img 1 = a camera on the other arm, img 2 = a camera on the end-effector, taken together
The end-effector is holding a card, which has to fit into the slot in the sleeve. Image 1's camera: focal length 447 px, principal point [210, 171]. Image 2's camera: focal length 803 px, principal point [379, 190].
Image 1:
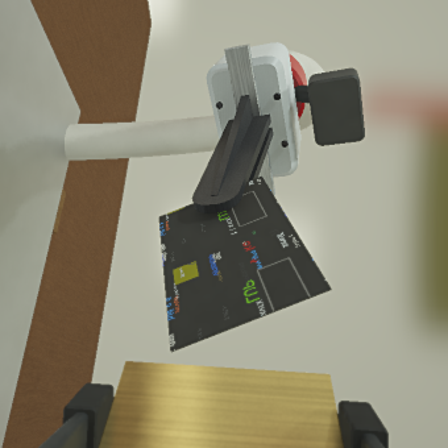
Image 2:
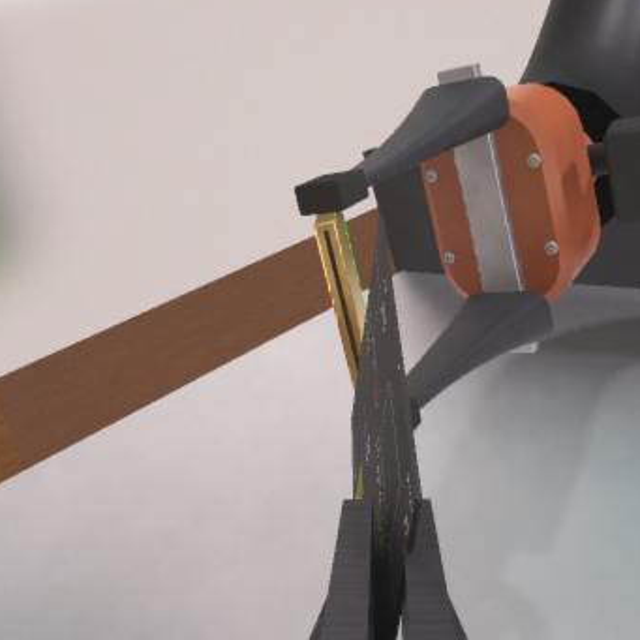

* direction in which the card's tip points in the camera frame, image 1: [0.15, 0.40, -0.91]

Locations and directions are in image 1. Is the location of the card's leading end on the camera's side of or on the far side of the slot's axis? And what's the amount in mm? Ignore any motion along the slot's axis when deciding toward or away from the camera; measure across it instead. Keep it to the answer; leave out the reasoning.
camera's side, 5.5 mm

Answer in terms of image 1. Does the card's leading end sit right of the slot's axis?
yes

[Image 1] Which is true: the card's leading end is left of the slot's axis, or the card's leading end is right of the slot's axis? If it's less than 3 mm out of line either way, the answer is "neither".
right
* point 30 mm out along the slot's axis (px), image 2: [349, 379]
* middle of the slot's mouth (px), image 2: [350, 334]

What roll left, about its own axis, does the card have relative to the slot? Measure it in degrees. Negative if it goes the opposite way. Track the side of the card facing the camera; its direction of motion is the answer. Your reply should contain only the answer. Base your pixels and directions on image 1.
20
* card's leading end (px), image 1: [251, 320]
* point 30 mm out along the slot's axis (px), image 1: [230, 301]
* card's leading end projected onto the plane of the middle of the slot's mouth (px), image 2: [365, 303]
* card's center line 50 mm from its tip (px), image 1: [223, 236]
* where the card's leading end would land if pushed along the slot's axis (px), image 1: [251, 360]
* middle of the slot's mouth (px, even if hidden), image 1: [226, 372]

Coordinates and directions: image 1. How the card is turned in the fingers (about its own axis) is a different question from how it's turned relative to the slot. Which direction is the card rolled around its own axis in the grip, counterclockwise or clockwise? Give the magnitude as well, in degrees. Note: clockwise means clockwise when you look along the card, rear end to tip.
clockwise, 8 degrees

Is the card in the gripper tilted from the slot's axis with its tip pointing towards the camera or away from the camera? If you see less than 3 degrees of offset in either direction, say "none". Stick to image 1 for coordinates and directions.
none

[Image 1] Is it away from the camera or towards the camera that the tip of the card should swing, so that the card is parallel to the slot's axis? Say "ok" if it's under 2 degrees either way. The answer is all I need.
ok
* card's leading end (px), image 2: [366, 322]

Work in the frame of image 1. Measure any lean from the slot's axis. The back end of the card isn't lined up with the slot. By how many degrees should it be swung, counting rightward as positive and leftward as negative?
+13°

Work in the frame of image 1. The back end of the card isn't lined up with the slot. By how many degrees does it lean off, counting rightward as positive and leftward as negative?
-13°
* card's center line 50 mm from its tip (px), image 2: [376, 472]
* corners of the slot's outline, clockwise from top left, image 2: [324, 235], [329, 234], [376, 430], [371, 431]

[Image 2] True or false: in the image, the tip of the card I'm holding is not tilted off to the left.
False

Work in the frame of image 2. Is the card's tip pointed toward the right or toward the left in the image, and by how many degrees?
Toward the left, 2°
